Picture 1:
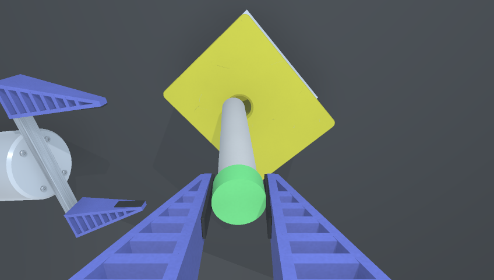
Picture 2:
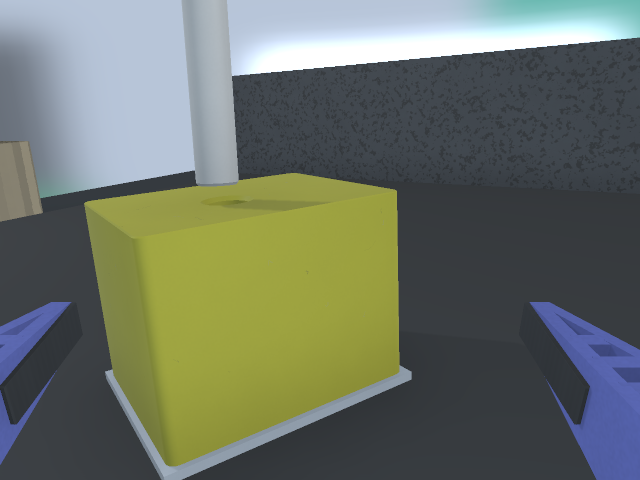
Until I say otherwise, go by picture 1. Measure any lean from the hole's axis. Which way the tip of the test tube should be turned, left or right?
It should be turned to the right.

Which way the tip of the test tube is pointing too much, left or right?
It points too much to the left.

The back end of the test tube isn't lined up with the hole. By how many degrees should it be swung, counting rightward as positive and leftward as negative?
-4°

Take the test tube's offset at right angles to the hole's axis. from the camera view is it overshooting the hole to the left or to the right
to the left

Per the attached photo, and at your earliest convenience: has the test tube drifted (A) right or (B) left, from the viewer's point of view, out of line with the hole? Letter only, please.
B

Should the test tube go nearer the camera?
No

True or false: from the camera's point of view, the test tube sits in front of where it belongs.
True

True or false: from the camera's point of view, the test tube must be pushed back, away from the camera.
True
